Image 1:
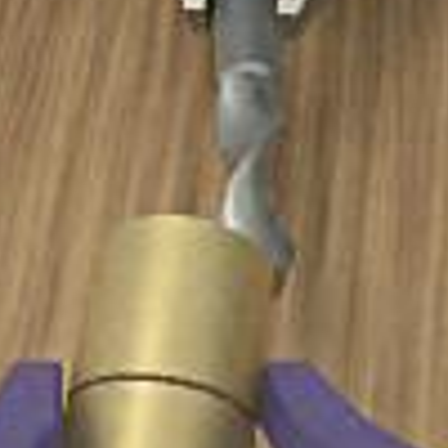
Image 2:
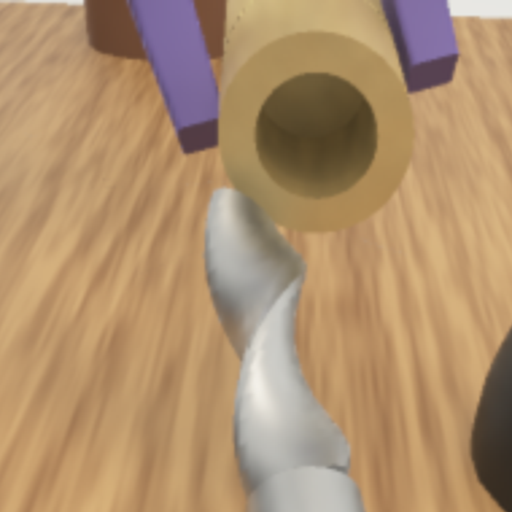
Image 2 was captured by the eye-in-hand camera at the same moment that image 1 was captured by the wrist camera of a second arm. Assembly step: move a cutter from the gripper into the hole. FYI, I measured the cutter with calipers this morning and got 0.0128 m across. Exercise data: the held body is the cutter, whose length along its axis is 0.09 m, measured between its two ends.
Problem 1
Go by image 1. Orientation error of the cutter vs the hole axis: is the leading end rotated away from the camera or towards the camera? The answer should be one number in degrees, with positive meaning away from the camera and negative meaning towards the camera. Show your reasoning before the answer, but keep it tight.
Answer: Leading end at (255, 295)
50 mm back along its center line: (250, 93)
If it were straight, that would be at (280, 46)
The difference has a component of 44.1 px away from the camera
At about 3.82 px/mm, that's 44.1 / 3.82 = 11.5 mm
Its back end leans asin(11.5 / 50) = 13° that way, so its leading end points towards the camera
Answer: -13
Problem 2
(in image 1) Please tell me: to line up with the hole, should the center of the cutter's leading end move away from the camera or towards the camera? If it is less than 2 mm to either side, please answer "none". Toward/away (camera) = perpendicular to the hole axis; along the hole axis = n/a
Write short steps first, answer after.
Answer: Image 1: leading end at (255, 295), hole at (183, 267)
Image 2: leading end at (246, 222), hole at (316, 137)
Let g be the gap along the axis, d the offset away from image 1's camera, and s the offset to the right in image 1
s ≈ 10.8 mm
In image 1 it looks -2.5 mm out along the axis: 0.85 g - 0.53 d + 0.02 s = -2.5
In image 2 it looks 9.3 mm out along the axis: 0.33 g + 0.94 d + 0.07 s = 9.3
Solving: g = 2.0 mm, d = 8.4 mm
Answer: towards
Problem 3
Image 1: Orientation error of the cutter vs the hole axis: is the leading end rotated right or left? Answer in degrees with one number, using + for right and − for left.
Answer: +5
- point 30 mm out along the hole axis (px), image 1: (206, 104)
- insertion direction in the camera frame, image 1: [-0.16, 0.88, -0.45]
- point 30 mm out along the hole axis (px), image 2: (326, 237)
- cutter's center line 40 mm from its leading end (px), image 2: (289, 438)
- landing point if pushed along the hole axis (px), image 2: (246, 216)
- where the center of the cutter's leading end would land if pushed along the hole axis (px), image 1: (254, 307)
